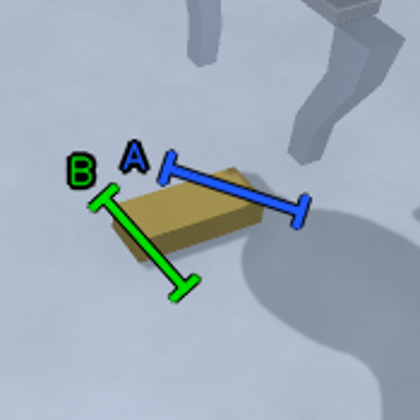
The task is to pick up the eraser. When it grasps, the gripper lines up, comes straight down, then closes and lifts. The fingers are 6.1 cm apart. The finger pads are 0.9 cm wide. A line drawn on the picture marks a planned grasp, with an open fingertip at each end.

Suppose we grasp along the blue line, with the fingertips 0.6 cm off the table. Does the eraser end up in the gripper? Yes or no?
No
